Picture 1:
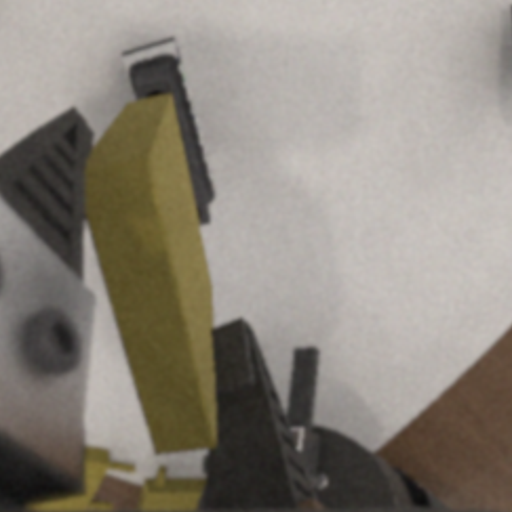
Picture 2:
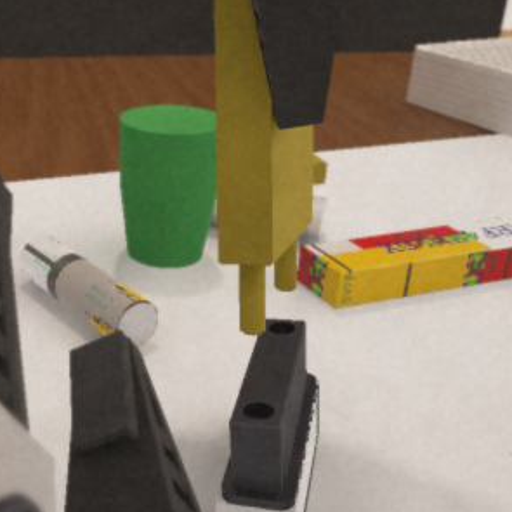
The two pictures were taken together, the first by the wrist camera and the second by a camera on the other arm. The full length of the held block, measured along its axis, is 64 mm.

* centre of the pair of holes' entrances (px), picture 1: (174,160)
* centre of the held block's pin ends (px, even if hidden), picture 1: (175,181)
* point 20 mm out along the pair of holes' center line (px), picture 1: (175,200)
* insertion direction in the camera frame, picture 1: [0.01, -0.52, 0.85]
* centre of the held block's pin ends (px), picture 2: (270,309)
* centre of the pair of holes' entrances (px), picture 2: (271,366)
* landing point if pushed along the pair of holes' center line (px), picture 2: (272,365)
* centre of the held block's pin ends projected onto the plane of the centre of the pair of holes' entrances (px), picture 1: (174,158)
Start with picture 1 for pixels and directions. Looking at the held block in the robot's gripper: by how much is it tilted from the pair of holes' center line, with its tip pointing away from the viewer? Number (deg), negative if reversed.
11.0
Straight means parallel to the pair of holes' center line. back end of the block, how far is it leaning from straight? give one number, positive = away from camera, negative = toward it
-11.0°
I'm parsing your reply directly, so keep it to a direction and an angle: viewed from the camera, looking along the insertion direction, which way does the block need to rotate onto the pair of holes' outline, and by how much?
counterclockwise 2.9°
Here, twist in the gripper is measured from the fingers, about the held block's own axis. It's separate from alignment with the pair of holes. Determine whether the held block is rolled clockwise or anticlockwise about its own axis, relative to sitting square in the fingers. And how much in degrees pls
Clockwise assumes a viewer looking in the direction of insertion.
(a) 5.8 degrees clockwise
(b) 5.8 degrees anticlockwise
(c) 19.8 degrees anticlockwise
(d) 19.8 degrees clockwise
d
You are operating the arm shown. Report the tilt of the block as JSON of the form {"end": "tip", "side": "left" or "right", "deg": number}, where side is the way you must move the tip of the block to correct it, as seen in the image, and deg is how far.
{"end": "tip", "side": "left", "deg": 3.0}
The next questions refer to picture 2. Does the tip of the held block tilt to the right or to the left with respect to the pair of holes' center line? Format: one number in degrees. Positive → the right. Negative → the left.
-1.3
